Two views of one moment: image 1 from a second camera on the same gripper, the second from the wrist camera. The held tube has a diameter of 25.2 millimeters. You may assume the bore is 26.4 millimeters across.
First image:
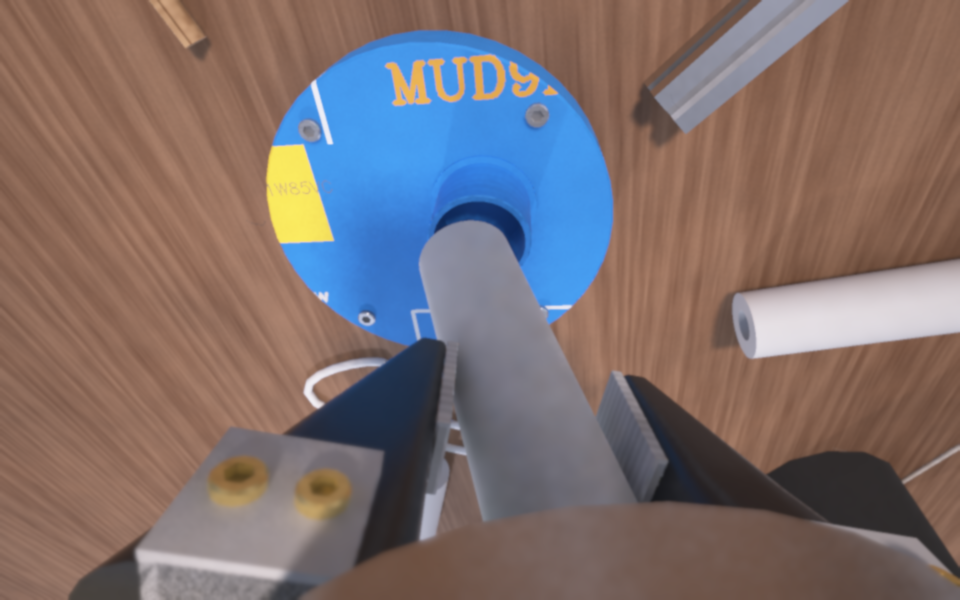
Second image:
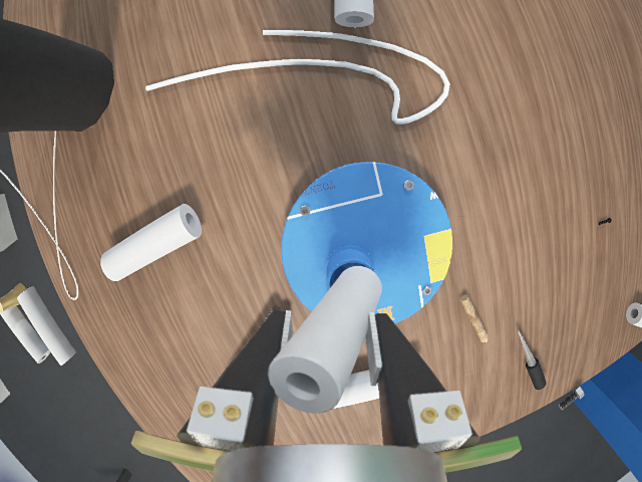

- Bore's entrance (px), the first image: [479, 243]
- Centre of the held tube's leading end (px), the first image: [465, 260]
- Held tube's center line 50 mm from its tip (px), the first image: [520, 408]
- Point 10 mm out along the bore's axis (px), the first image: [476, 263]
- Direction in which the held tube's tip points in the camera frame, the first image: [-0.24, -0.65, 0.72]
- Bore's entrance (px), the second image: [352, 283]
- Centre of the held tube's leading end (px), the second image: [359, 287]
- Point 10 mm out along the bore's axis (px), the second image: [353, 290]
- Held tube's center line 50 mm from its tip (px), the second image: [334, 332]
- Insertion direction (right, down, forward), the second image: [0.01, -0.25, 0.97]
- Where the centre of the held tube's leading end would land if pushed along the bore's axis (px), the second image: [357, 282]
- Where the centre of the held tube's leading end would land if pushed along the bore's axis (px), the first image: [467, 244]
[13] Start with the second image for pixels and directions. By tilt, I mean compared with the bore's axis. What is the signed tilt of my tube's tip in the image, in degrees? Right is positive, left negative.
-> 17°
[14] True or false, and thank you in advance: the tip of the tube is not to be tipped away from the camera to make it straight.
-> True
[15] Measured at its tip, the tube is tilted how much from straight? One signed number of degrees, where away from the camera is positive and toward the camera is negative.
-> +5°
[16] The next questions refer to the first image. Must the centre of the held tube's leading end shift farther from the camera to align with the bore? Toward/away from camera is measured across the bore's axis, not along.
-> No
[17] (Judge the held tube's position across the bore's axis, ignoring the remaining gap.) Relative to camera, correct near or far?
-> Near
